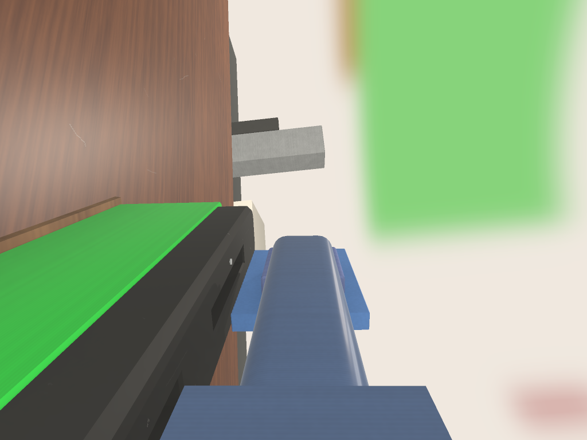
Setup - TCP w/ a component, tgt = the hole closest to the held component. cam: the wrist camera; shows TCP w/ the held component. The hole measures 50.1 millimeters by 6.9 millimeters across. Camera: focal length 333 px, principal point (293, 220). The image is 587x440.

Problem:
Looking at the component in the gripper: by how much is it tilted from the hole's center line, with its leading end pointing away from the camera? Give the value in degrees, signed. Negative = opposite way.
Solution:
0.0
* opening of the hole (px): (231, 281)
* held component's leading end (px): (245, 282)
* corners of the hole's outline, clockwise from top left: (243, 246), (244, 262), (214, 334), (212, 311)
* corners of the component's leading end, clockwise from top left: (254, 250), (255, 261), (231, 331), (230, 314)
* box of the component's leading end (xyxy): [230, 250, 255, 331]
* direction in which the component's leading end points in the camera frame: [-1.00, 0.02, 0.02]
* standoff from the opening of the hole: 5 mm
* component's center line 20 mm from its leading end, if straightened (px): (305, 281)
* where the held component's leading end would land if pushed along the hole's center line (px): (231, 282)
